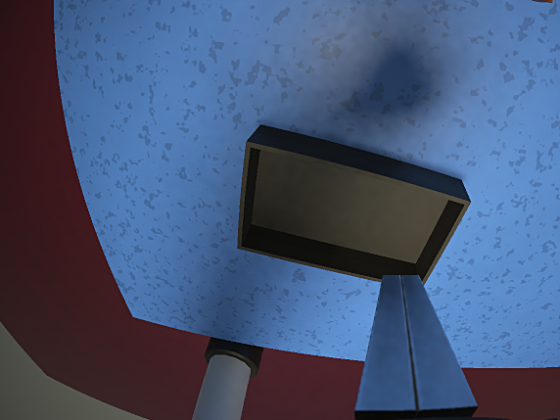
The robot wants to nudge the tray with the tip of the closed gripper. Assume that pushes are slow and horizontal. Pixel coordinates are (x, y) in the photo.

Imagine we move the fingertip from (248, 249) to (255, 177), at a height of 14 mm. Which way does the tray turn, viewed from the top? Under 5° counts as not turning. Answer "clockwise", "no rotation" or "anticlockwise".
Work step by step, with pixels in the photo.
In the photo, it goes mostly up.
The center of mass is at (346, 209).
The push's line passes left of the center of mass.
Pushing up, left of the center of mass, turns it clockwise.
Answer: clockwise
